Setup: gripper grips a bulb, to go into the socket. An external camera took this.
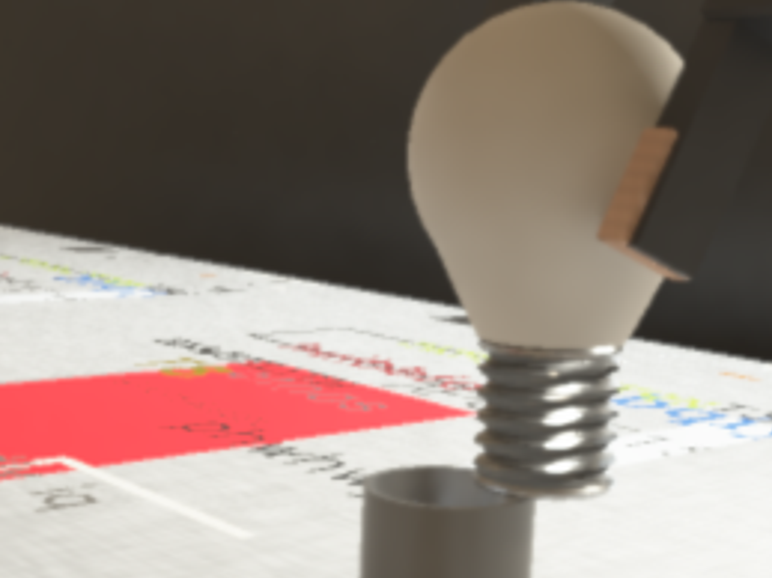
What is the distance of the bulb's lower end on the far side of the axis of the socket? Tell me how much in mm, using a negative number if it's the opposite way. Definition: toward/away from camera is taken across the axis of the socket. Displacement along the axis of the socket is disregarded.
+3

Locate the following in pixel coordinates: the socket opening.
(449, 485)

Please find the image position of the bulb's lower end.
(543, 484)

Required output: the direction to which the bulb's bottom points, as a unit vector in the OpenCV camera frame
[-0.04, 0.99, 0.13]

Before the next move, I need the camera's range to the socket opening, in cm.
24.1 cm

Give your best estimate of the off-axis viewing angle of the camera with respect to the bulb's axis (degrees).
77°

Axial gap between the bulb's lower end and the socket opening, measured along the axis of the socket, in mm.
0 mm

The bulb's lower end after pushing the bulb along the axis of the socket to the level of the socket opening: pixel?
(543, 486)
